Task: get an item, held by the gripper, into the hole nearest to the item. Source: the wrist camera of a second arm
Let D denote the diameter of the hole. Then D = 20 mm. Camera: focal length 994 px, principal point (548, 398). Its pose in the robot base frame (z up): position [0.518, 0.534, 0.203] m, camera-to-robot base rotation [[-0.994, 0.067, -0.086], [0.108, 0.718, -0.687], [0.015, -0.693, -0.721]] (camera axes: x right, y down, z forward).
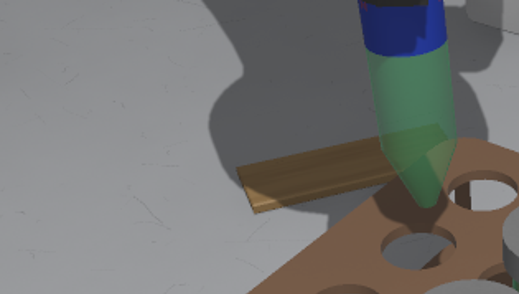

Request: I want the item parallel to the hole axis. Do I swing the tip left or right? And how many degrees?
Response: left, 2°

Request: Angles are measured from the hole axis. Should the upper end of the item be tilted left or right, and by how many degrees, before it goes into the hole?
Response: Right, 2 degrees

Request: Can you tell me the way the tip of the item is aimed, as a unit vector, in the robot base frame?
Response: [-0.04, 0.07, -1.00]

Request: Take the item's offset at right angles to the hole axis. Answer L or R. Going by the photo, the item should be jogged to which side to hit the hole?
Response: L

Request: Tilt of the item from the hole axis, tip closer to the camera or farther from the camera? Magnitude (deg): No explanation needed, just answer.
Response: closer, 4°

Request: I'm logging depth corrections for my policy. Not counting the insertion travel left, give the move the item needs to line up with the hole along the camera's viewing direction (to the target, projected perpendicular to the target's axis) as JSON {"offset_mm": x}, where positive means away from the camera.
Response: {"offset_mm": -3.1}

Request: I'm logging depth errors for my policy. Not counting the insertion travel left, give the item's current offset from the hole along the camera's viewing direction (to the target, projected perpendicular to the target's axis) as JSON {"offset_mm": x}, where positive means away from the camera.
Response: {"offset_mm": 3.1}

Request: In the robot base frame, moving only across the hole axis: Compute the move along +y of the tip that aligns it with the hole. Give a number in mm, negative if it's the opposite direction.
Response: 3.3
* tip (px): (427, 203)
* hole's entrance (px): (418, 245)
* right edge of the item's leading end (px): (436, 202)
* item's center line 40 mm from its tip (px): (407, 51)
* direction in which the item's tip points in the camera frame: [0.03, 0.74, 0.67]
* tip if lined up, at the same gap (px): (415, 211)
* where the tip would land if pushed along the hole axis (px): (430, 237)
